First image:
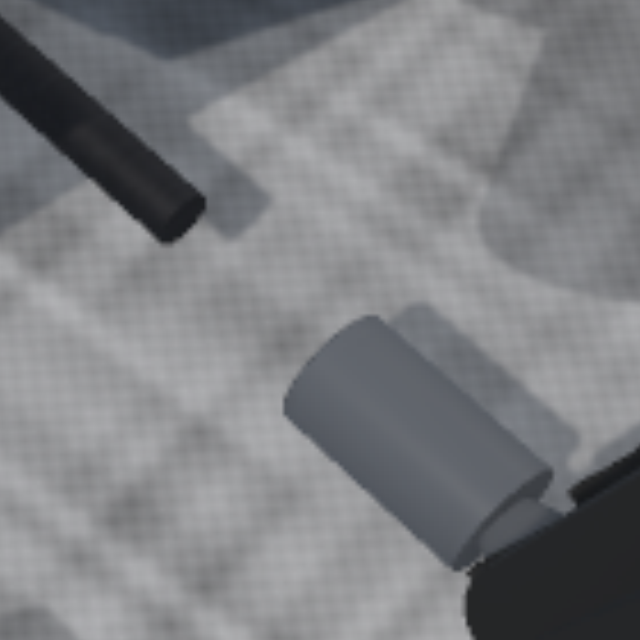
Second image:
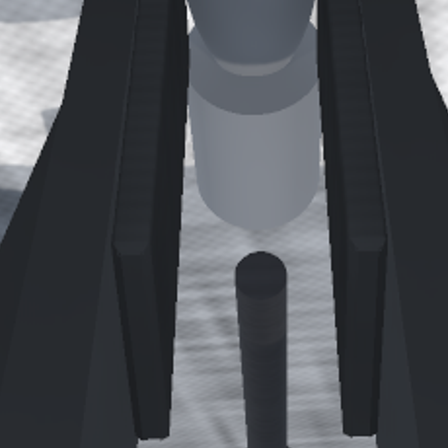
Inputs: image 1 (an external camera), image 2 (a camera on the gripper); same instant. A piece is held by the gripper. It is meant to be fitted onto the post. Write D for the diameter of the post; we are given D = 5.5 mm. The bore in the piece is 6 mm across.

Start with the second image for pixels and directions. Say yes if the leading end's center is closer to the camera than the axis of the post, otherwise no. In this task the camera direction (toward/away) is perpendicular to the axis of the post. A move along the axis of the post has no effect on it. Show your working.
The second image: leading end at (257,176), post at (260,275)
The first image: leading end at (329,365), post at (183,220)
Let g be the gap along the axis, d the offset away from the second image's camera, and s the offset to the right in the second image
s ≈ 0.1 mm
In the second image it looks 9.2 mm out along the axis: 0.42 g + 0.91 d = 9.2
In the first image it looks 17.6 mm out along the axis: 0.93 g + 0.31 d - 0.2 s = 17.6
Solving: g = 18.4 mm, d = 1.6 mm
So: No
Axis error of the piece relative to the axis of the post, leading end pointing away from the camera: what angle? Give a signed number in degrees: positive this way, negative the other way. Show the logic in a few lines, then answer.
If it were straight, the piece would be seen about 29° from end-on
It's seen about 29° from end-on
Its tail end leans 29 - 29 = 0°
So: 0
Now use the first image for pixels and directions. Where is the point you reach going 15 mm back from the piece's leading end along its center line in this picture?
(458,480)
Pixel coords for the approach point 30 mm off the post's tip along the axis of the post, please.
(432,443)
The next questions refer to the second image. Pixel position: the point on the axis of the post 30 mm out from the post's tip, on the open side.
(254,125)
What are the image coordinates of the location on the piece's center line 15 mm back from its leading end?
(254,88)
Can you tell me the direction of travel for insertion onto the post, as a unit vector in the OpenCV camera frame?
[0.03, 0.55, 0.83]
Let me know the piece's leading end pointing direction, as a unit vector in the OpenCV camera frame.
[0.03, 0.55, 0.83]
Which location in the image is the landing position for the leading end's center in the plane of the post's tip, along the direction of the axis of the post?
(261,262)
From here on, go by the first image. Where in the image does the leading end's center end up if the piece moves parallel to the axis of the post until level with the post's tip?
(180,231)
